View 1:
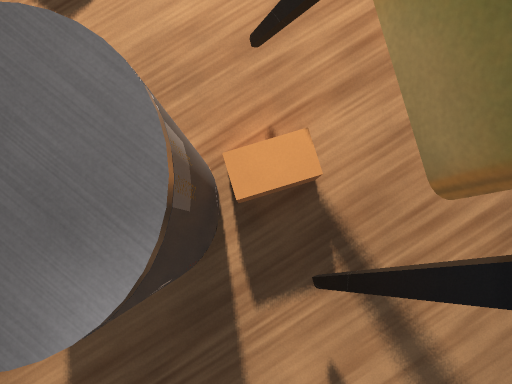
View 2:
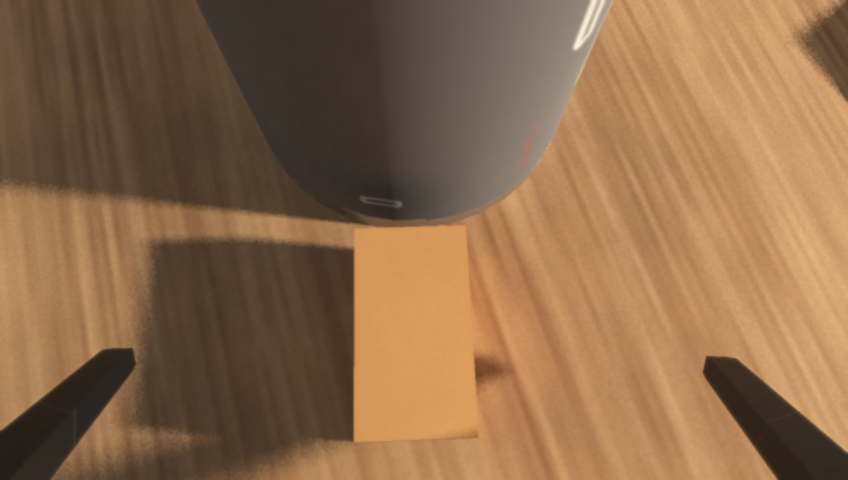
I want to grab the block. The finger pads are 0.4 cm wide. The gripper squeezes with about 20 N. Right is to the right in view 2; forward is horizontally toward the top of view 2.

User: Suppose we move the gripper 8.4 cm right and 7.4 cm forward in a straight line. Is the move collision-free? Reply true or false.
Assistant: false
